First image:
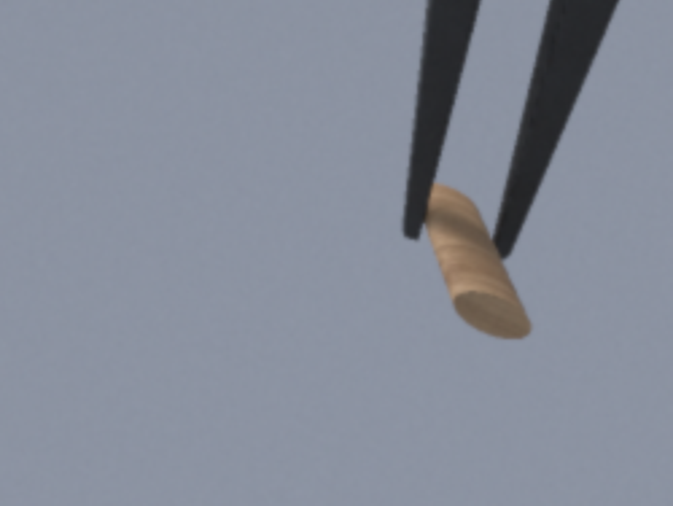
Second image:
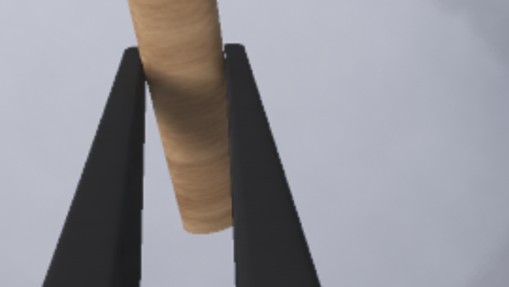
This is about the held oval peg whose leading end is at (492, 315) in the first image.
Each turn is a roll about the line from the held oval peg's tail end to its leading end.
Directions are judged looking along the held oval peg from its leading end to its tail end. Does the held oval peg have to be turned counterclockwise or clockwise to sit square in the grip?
counterclockwise
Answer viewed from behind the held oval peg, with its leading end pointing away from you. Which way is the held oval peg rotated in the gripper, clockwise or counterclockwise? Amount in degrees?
counterclockwise, 12°
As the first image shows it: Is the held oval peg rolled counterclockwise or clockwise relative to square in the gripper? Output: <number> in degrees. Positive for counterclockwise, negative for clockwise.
-12
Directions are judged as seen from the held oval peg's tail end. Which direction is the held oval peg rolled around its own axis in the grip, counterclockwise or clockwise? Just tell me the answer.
counterclockwise
